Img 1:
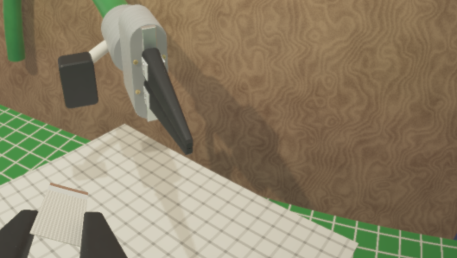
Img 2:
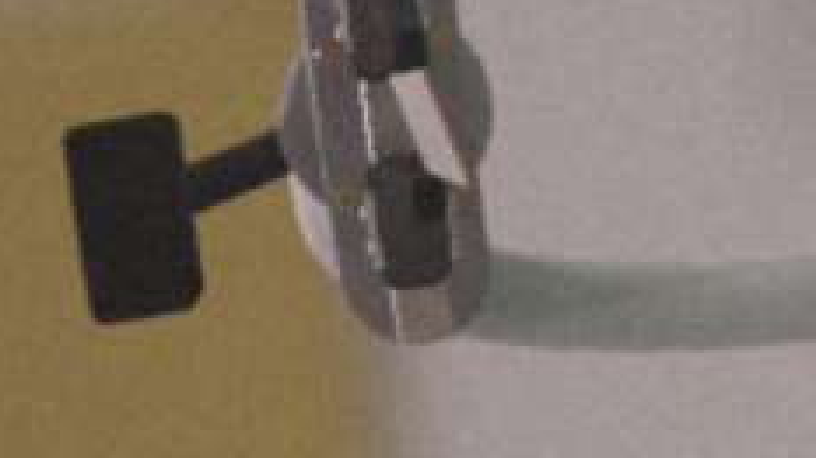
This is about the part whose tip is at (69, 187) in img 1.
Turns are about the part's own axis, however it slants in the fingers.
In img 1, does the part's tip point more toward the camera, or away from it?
Away
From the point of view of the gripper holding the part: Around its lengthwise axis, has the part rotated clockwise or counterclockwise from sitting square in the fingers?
Clockwise
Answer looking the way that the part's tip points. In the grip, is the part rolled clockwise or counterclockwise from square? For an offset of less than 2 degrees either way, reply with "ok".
Clockwise
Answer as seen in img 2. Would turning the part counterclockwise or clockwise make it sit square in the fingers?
Clockwise
